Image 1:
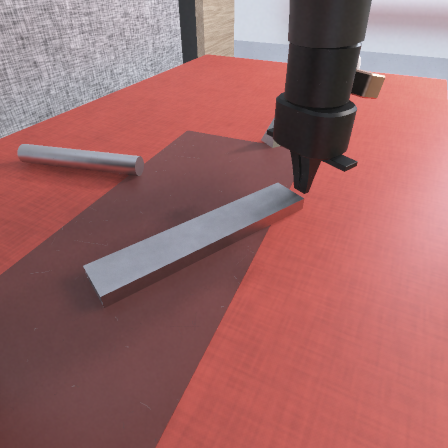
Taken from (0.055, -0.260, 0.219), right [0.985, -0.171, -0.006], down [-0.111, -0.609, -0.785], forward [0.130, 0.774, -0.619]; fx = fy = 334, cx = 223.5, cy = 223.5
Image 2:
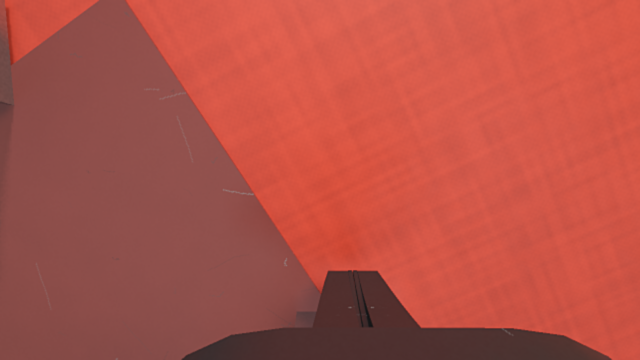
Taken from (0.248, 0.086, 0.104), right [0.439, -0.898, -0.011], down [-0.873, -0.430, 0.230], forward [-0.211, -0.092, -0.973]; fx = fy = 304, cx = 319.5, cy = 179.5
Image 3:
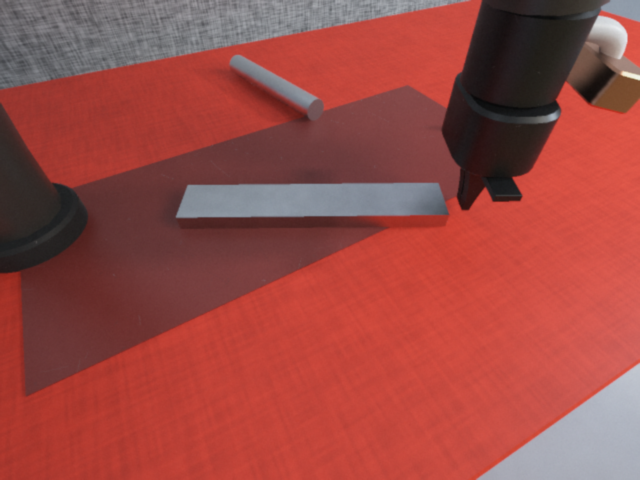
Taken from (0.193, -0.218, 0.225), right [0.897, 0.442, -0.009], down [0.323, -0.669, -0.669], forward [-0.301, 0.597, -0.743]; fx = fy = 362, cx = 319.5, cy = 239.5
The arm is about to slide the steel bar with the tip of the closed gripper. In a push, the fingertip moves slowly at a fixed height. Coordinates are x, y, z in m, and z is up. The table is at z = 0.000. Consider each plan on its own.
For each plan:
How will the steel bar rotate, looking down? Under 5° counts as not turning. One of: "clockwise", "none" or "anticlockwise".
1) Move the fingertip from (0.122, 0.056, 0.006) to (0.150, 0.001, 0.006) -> clockwise
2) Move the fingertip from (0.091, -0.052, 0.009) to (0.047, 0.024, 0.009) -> clockwise
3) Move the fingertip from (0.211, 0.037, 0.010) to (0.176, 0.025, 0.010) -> none
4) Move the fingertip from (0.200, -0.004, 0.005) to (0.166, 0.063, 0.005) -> anticlockwise
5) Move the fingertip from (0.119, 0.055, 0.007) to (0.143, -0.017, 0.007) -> clockwise
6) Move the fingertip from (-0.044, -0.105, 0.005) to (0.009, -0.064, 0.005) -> none
